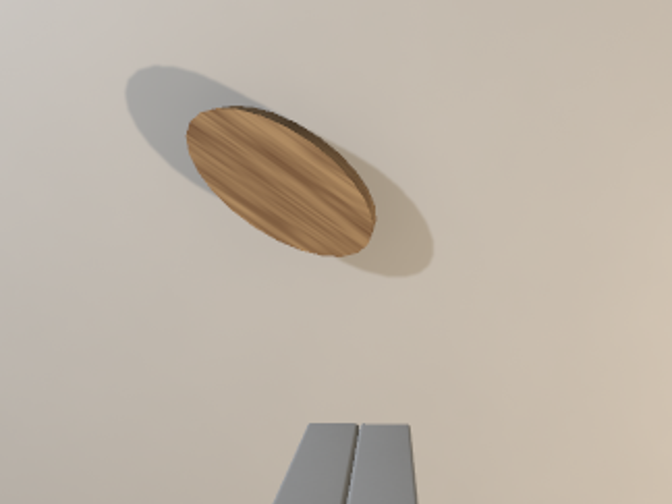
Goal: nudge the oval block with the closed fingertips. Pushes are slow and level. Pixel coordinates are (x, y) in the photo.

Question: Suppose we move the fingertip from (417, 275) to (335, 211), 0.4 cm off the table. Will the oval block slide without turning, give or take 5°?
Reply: Yes
